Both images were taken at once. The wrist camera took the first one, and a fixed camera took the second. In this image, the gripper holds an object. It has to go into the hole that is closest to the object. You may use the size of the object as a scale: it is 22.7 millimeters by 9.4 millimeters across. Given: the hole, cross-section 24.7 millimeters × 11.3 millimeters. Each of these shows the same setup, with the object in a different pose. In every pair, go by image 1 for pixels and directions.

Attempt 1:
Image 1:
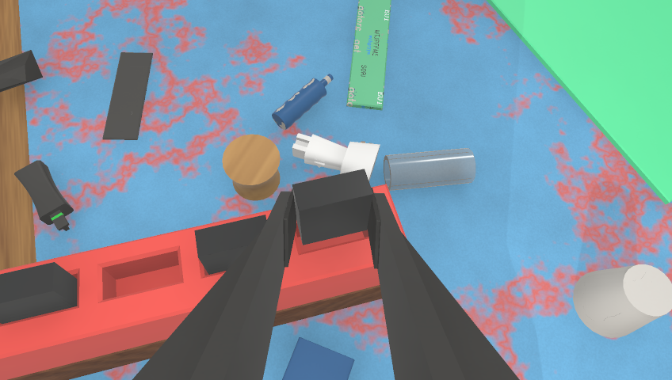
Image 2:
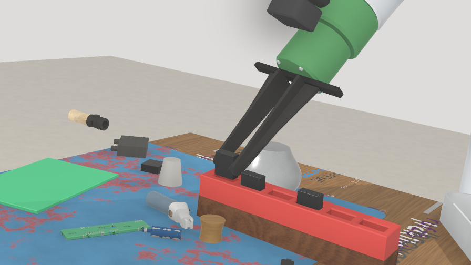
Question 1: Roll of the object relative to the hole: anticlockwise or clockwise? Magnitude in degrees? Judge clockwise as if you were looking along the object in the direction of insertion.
0.0°
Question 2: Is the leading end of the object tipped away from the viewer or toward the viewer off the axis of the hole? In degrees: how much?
0.0°
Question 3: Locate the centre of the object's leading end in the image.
[331, 225]
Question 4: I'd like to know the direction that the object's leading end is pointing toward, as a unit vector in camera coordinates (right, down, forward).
[-0.02, 0.50, 0.87]

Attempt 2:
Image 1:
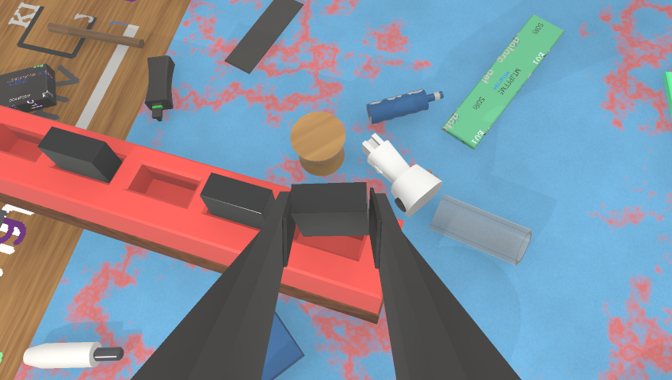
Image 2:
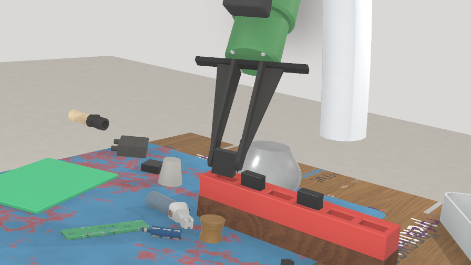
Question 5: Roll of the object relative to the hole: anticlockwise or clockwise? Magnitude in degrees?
anticlockwise, 17.5°
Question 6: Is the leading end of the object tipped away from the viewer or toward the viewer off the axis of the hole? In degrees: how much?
away, 4.9°
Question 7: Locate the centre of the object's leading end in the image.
[336, 223]
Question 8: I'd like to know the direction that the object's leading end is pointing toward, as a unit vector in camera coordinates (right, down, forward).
[0.09, 0.37, 0.92]

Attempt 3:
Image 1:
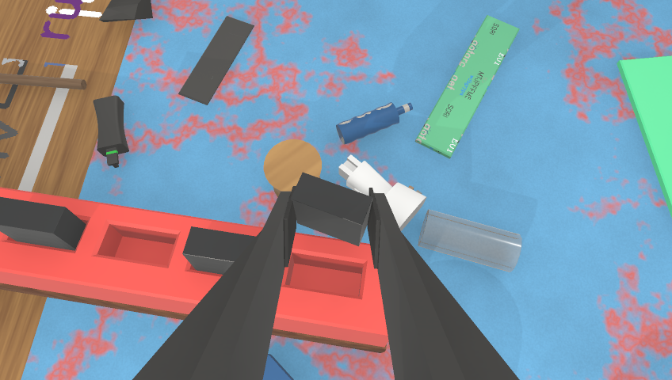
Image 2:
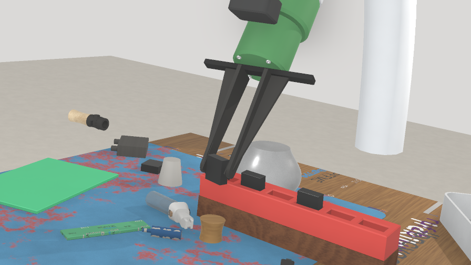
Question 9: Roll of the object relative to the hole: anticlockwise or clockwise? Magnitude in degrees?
clockwise, 12.2°
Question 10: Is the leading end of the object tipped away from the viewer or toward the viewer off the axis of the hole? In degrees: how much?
away, 5.8°
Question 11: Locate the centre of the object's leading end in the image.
[332, 222]
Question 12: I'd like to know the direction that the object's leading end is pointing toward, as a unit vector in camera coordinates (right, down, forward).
[0.01, 0.36, 0.93]
